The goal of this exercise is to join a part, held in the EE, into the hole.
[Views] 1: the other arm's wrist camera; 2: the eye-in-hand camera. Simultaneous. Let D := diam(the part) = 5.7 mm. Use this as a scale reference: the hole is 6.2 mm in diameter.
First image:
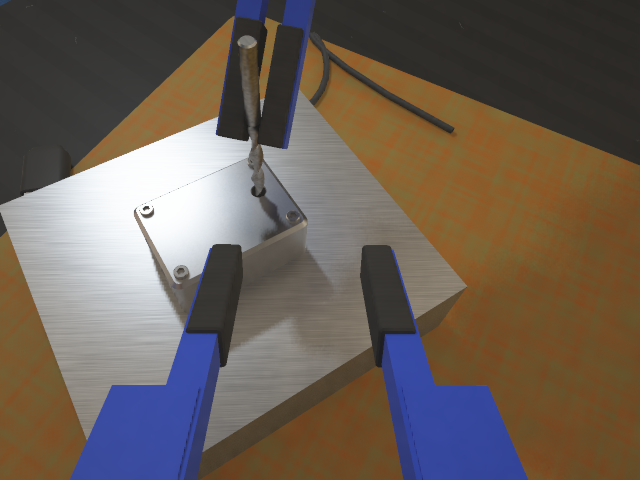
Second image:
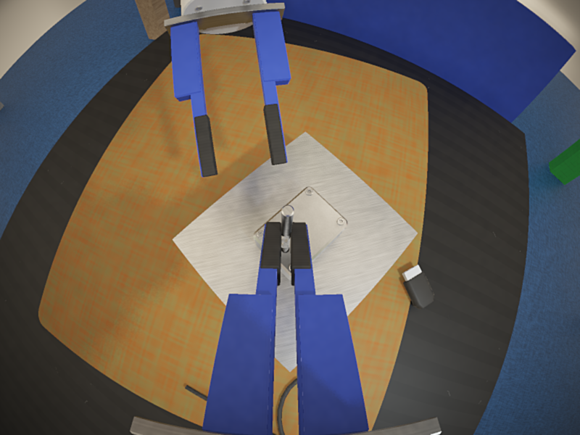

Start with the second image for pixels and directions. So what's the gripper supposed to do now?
It's lined up and straight, so push it straight in.
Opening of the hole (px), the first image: [258, 190]
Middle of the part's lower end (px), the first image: [258, 190]
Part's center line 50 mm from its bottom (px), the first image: [251, 103]
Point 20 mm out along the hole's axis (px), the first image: [256, 160]
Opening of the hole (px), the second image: [285, 248]
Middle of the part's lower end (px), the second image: [284, 248]
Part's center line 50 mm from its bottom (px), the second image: [286, 227]
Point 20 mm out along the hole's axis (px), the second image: [285, 241]
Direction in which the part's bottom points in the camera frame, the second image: [-0.04, 0.34, 0.94]
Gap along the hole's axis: 0.2 mm
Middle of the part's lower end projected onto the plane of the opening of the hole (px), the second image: [284, 248]
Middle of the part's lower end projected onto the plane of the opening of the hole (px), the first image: [258, 191]
